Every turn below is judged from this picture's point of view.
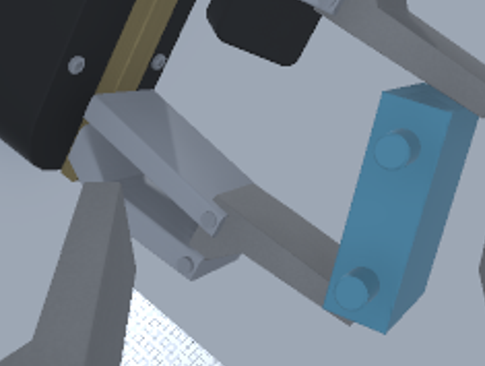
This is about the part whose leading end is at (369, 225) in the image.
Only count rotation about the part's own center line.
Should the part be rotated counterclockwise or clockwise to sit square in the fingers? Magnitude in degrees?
15° clockwise
